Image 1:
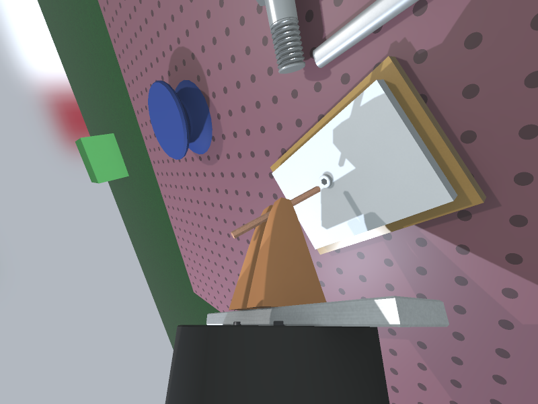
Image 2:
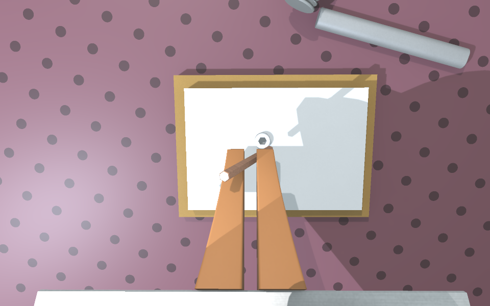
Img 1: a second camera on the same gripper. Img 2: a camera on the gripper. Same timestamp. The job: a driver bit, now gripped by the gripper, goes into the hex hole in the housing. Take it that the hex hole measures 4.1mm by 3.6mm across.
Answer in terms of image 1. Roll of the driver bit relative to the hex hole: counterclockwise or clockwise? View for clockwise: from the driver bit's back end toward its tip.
Clockwise
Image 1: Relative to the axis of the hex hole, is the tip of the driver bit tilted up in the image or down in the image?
Up
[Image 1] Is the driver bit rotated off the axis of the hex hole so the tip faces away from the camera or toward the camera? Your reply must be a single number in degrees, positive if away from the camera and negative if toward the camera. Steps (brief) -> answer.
If it were straight, the driver bit would be seen about 40° from end-on
It's seen about 58° from end-on
Its back end leans 58 - 40 = 18° away from the camera, so its tip points toward the camera
Final answer: -18
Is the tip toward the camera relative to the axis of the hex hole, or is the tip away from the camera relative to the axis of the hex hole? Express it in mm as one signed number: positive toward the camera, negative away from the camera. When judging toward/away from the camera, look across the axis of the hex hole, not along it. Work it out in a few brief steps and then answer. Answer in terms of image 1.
Tip at [318, 188], hex hole at [324, 181]
Gap along the axis ≈ 10.7 mm
Pushed straight in, it lands at [329, 183]
Its miss has a component of 4.3 px toward the camera
Scale that way ≈ 1.41 px/mm
Offset = 4.3 / 1.41 = 3.0 mm
Final answer: 3.0
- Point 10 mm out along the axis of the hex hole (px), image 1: [313, 186]
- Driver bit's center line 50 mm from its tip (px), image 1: [238, 232]
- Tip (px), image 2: [269, 149]
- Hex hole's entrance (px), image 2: [262, 141]
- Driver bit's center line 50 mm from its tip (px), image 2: [227, 174]
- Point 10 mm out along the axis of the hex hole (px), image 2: [263, 144]
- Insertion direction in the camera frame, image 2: [0.01, -0.16, 0.99]
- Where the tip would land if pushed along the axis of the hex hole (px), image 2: [268, 145]
